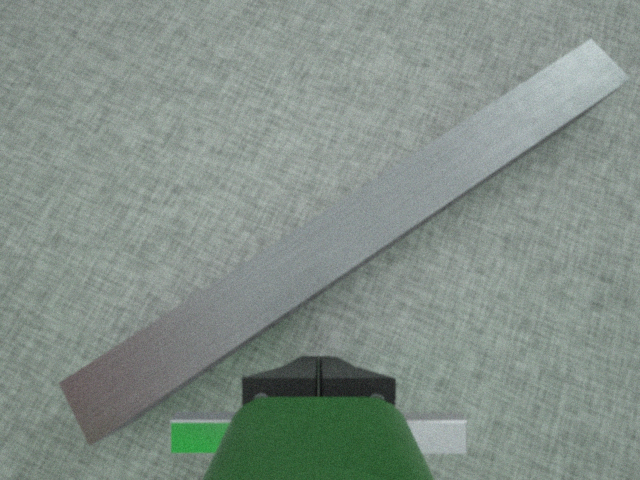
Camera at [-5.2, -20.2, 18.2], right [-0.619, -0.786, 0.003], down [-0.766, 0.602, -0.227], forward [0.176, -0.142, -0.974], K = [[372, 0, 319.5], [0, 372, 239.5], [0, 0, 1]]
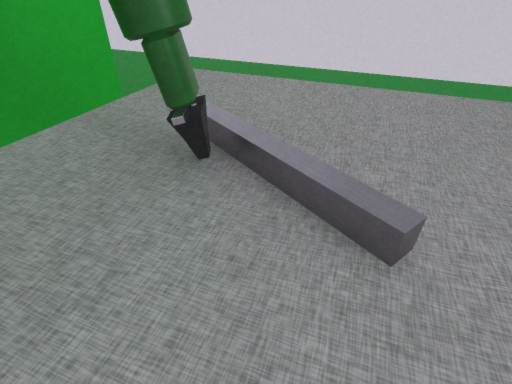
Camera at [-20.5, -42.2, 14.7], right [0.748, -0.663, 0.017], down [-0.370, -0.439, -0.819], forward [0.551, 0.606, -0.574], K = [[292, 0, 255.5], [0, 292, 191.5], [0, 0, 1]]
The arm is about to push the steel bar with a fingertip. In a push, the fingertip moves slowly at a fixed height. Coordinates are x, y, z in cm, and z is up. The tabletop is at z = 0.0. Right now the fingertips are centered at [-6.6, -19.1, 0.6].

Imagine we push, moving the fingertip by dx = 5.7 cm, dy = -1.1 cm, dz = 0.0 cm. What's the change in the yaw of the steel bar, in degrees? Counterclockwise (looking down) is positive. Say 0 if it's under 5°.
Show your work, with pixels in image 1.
The push goes from [318, 368] to [264, 255].
In image 1, it goes mostly up.
The center of mass is at [368, 225]. Projected to the push's height, it's at [365, 230].
The push's line passes left of the center of mass.
Pushing up, left of the center of mass, turns it clockwise.
Answer: -15

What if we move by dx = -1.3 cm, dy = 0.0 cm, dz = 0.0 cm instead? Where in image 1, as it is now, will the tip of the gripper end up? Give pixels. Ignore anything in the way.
[336, 392]
